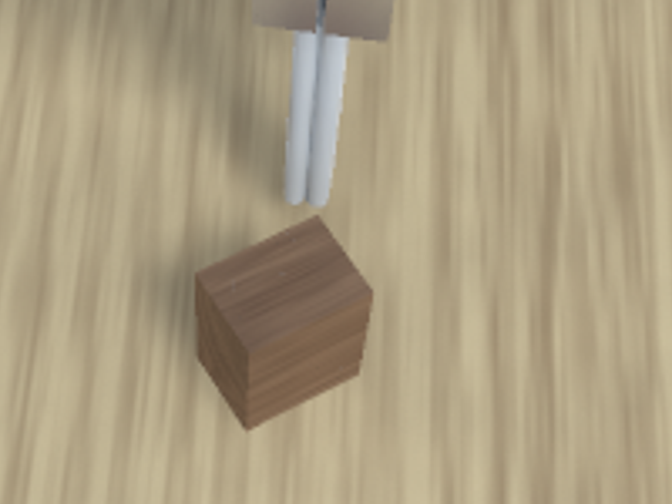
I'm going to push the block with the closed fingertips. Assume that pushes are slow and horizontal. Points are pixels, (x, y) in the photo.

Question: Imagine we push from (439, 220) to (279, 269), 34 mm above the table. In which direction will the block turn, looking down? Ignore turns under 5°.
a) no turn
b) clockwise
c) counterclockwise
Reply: c
